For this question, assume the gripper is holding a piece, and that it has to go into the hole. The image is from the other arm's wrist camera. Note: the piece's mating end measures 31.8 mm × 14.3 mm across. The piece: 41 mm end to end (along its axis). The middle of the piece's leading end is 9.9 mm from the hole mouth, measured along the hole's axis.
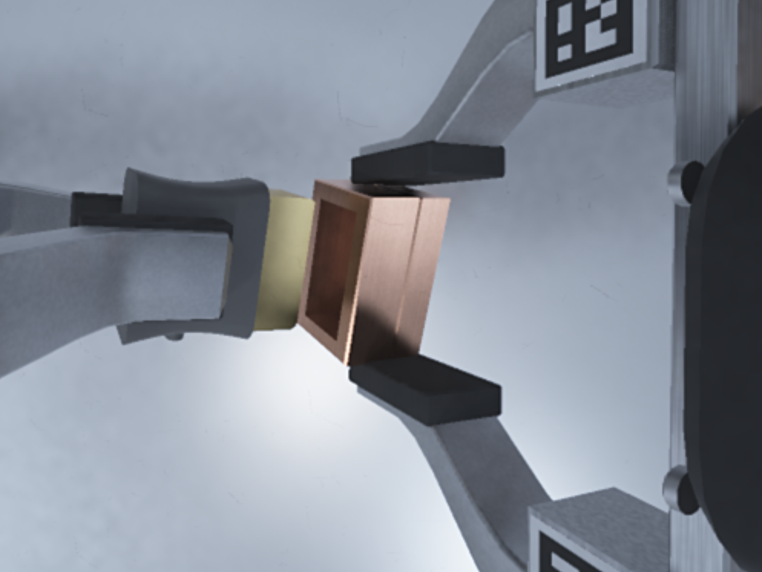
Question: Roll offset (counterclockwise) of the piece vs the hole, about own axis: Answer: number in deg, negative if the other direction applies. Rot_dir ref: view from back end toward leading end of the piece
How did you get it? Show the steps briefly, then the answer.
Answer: Across its leading end, its midline runs from (283, 315) to (300, 197)
Matched to the hole, that would run from (282, 314) to (302, 198)
So it's rolled about 3° counterclockwise
So: 3
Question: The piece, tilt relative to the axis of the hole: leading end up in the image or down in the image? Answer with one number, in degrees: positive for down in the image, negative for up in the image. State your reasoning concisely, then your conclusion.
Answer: Leading end at (292, 257)
10 mm back along its center line: (255, 257)
If it were straight, that would be at (255, 259)
The difference has a component of 2.2 px up in the image
At about 4.18 px/mm, that's 2.2 / 4.18 = 0.5 mm
Its back end leans asin(0.5 / 10) = 3° that way, so its leading end points down in the image
So: 3
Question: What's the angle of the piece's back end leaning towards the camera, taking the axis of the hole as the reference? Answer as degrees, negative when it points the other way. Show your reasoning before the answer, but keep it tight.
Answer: If it were straight, the piece would be seen about 60° from end-on
It's seen about 61° from end-on
Its back end leans 61 - 60 = 1° away from the camera, so its leading end points towards the camera
So: -1
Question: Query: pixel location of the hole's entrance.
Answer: (328, 268)
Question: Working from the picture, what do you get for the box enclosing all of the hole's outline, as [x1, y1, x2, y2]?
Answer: [304, 198, 356, 341]
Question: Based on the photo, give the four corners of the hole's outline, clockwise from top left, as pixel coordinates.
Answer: (320, 198), (356, 212), (336, 341), (304, 315)
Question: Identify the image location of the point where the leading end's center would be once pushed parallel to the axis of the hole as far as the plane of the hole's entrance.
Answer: (326, 256)
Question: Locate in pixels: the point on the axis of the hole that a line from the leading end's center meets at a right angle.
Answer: (294, 270)
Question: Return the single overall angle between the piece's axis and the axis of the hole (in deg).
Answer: 3 degrees
